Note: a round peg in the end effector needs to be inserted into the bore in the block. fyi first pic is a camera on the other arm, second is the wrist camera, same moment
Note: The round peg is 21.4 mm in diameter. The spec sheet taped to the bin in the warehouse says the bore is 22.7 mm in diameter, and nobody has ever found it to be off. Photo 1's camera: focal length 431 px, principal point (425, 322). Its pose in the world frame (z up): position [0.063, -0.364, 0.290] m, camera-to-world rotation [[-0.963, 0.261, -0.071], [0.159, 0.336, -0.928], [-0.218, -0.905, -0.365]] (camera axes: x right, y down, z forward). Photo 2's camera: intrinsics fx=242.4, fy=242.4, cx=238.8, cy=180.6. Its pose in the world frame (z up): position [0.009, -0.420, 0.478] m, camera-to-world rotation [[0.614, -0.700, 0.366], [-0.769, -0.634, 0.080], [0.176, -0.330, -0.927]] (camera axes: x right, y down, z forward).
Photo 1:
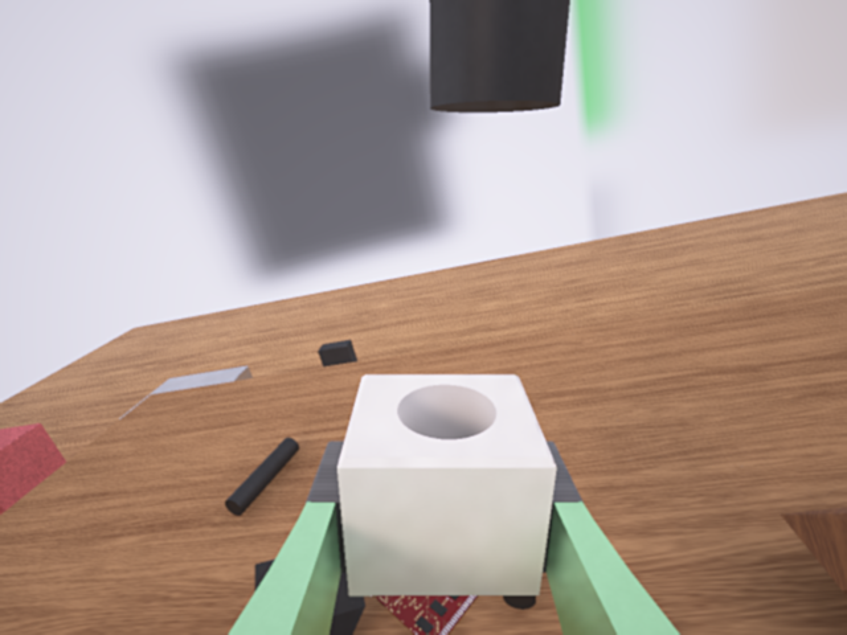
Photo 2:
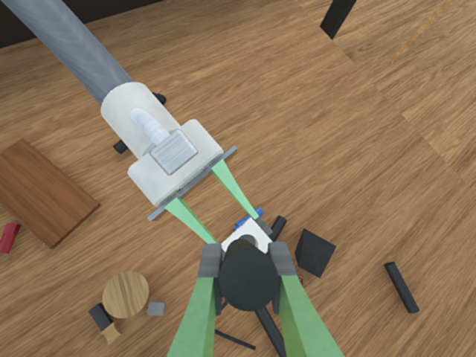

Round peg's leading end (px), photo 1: (494, 107)
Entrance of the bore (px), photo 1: (446, 409)
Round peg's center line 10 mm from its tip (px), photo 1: (497, 37)
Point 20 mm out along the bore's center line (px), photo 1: (448, 328)
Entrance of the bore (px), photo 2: (247, 245)
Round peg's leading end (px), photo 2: (240, 253)
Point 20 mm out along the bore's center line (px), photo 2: (248, 247)
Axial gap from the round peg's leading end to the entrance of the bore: 61.5 mm
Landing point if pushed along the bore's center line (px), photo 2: (239, 246)
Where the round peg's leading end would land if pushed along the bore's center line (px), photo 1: (477, 420)

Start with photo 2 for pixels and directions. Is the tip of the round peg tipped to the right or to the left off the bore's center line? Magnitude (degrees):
0 degrees

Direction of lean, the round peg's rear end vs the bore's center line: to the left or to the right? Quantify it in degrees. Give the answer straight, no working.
0 degrees

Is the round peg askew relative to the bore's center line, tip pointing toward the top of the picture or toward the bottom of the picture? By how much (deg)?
1 degree down

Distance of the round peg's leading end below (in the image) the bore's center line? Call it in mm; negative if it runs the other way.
1.0
